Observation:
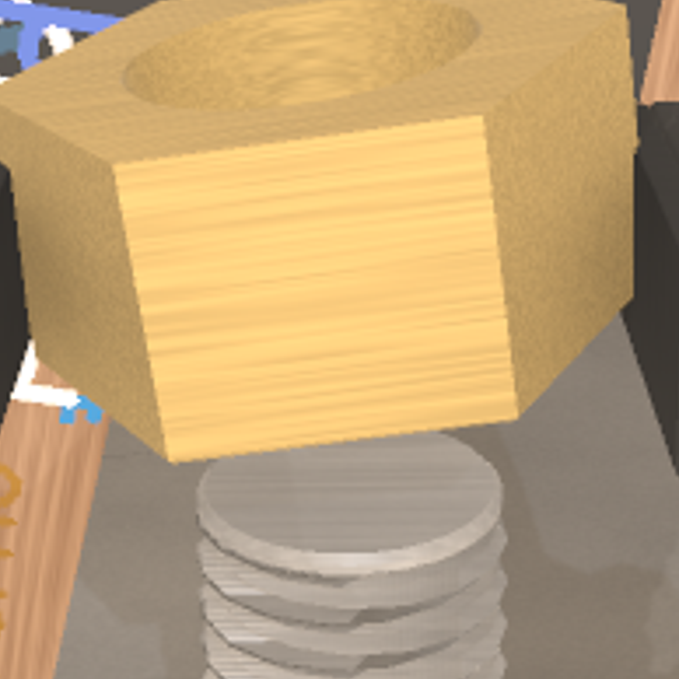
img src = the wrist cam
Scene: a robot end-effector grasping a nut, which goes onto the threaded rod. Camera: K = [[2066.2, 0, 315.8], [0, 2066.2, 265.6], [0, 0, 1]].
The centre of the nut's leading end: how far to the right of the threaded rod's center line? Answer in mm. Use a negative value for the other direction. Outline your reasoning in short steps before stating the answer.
Leading end at [341, 322], threaded rod at [349, 481]
Gap along the axis ≈ 14.0 mm
Pushed straight on, it lands at [344, 496]
Its miss has a component of 5.6 px to the left
Scale that way ≈ 13.4 px/mm
Offset = 5.6 / 13.4 = 0.4 mm
So: -0.4
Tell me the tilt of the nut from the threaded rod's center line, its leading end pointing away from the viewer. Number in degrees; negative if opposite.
0
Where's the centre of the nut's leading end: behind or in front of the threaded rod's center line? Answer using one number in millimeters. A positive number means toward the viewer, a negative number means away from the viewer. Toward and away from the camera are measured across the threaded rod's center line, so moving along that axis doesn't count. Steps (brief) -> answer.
Leading end at [341, 322], threaded rod at [349, 481]
Gap along the axis ≈ 14.0 mm
Pushed straight on, it lands at [344, 496]
Its miss has a component of 14.5 px toward the viewer
Scale that way ≈ 6.27 px/mm
Offset = 14.5 / 6.27 = 2.3 mm
So: 2.3
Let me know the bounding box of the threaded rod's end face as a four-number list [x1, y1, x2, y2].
[205, 419, 494, 553]
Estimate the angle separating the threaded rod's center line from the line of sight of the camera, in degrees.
62°
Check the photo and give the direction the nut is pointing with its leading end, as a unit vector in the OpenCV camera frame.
[0.14, 0.92, 0.37]
